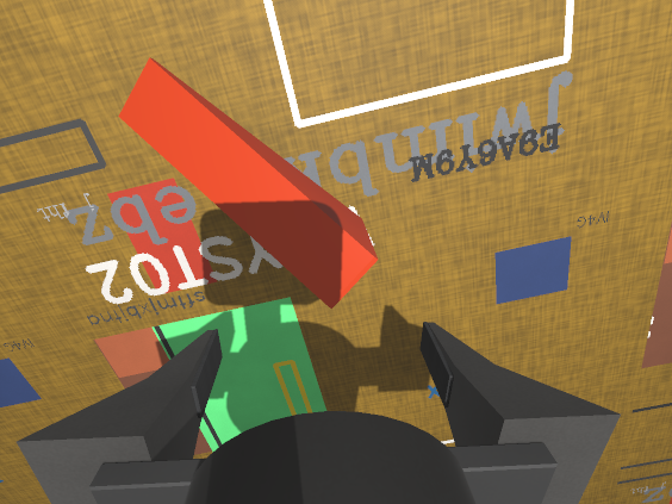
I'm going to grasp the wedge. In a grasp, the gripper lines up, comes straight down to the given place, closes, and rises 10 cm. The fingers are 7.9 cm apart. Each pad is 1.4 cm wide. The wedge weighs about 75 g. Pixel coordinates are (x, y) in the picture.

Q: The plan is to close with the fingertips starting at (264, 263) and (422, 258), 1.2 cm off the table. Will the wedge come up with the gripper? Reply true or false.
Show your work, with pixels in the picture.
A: Way in: clear.
The fingers overlap it by 3.4 cm from their tips.
They meet a corner or a slope.
That's too steep for friction to hold.
Answer: false
